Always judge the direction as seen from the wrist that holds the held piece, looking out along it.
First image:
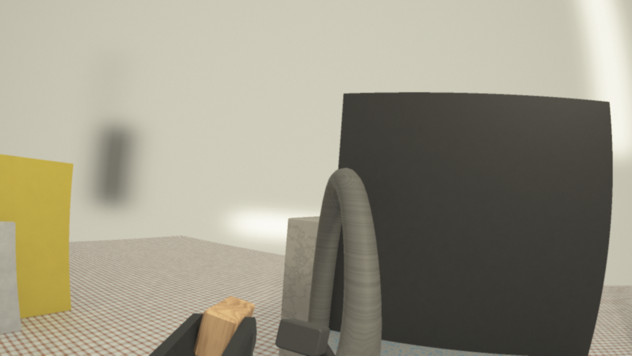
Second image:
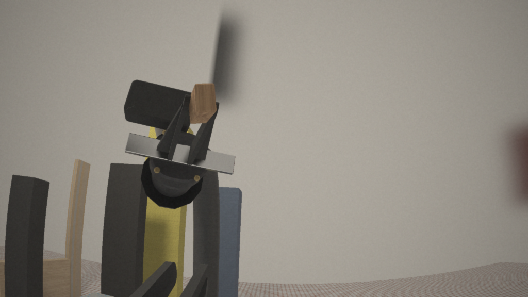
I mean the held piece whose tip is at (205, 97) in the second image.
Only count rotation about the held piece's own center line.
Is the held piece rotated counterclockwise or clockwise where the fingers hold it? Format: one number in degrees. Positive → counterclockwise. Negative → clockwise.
-17
